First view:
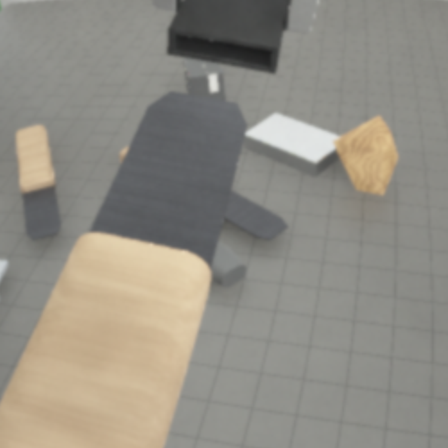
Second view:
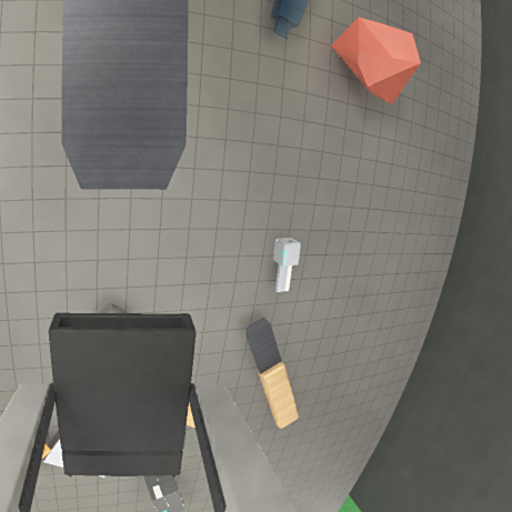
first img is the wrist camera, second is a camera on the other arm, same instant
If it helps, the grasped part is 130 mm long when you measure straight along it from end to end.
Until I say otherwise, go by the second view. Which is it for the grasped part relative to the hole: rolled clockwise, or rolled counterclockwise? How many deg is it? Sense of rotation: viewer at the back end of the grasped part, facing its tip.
0°

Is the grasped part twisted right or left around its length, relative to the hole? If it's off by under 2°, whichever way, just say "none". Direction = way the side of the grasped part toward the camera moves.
none

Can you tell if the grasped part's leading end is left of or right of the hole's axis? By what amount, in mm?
Right, 0.1 mm

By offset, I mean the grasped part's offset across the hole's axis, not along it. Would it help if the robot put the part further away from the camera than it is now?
Yes

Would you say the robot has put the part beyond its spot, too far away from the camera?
No

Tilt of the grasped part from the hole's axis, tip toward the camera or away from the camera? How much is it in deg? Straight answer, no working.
0°
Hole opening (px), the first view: (222, 50)
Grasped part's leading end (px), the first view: (203, 97)
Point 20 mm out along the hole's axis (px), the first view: (208, 89)
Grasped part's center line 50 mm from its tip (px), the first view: (147, 254)
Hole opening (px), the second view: (122, 321)
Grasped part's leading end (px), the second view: (123, 189)
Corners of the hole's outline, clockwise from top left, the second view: (61, 315), (183, 316), (186, 326), (58, 326)
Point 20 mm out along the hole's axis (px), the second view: (122, 222)
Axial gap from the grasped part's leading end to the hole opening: 26.4 mm
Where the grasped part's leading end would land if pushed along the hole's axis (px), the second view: (122, 324)
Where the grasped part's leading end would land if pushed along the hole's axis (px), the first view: (222, 45)
